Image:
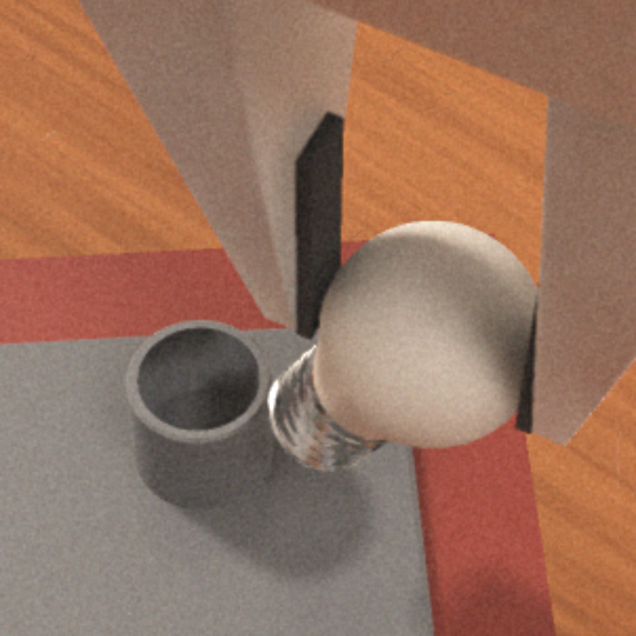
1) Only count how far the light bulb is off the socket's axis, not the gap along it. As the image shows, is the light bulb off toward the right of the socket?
Yes
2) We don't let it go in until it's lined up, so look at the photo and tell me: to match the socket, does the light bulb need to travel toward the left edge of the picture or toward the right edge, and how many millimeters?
Toward the left edge, 14.1 mm
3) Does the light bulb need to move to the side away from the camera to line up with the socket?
Yes
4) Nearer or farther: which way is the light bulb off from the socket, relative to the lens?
Nearer
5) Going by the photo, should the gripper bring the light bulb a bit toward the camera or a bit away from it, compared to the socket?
A bit away from the camera, 7.9 mm.
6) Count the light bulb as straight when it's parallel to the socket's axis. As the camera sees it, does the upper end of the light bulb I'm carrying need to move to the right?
No
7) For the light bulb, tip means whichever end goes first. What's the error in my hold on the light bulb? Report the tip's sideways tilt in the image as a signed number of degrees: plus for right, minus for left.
-22°
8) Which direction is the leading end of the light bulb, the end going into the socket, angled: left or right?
left
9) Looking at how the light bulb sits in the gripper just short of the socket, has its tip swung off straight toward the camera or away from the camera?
Its tip has swung 14° away from the camera.
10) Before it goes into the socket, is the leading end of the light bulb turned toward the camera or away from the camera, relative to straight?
away
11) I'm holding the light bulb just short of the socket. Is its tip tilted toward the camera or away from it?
Away from the camera.
